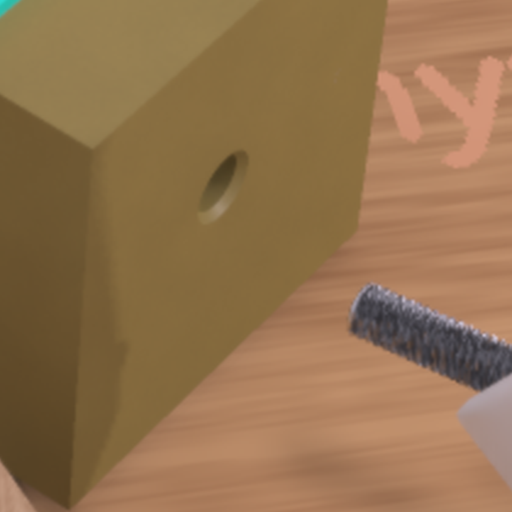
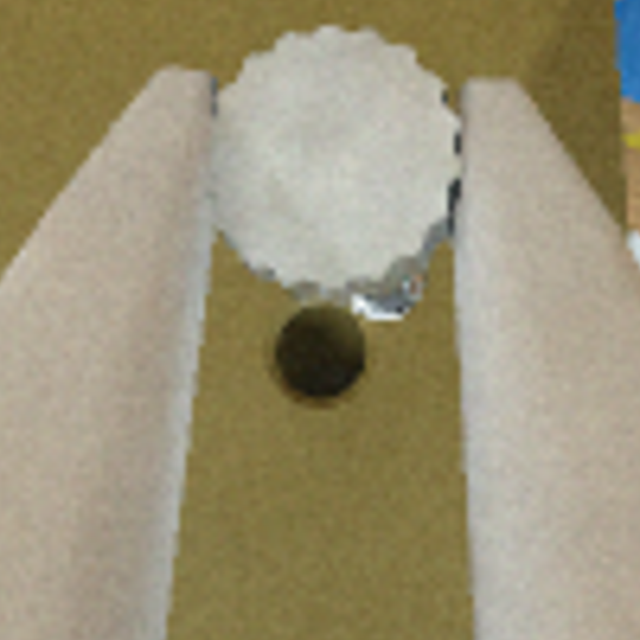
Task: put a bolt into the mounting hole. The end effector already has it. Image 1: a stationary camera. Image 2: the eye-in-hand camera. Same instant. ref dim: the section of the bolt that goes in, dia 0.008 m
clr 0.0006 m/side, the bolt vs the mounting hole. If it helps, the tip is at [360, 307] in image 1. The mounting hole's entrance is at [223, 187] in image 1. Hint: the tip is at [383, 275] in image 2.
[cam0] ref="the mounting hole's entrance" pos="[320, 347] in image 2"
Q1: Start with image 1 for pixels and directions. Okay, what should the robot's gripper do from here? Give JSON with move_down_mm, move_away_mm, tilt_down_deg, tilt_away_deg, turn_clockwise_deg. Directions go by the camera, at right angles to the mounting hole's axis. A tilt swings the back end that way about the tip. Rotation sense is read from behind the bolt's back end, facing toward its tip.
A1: {"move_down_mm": -4.6, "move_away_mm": 5.5, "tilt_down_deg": 6, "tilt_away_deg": 0, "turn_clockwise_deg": 0}
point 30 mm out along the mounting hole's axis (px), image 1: [399, 291]
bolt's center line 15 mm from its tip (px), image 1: [457, 351]
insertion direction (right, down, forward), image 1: [-0.81, -0.46, 0.36]
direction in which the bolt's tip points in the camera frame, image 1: [-0.86, -0.36, 0.36]
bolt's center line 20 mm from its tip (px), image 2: [357, 215]
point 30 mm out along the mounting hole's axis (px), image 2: [304, 250]
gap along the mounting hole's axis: 28.3 mm
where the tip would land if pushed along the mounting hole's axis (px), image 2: [389, 364]
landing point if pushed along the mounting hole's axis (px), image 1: [193, 207]
